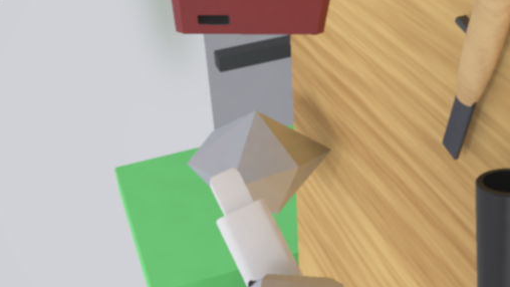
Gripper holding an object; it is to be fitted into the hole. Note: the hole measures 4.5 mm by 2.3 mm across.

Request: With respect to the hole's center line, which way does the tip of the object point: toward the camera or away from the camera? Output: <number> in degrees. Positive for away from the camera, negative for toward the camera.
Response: -9
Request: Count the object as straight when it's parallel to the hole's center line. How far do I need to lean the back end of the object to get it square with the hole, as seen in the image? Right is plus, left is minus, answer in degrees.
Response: -27°
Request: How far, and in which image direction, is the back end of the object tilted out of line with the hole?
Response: 27° to the right
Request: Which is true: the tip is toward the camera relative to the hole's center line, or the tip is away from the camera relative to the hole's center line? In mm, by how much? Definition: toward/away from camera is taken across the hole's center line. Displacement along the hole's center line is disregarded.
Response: 0.1 mm toward
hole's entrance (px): (213, 19)
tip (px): (222, 173)
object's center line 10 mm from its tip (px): (256, 243)
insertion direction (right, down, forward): [0.01, -0.91, 0.42]
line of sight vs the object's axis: 78°
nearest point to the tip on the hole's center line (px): (209, 173)
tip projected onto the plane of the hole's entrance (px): (225, 20)
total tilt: 28°
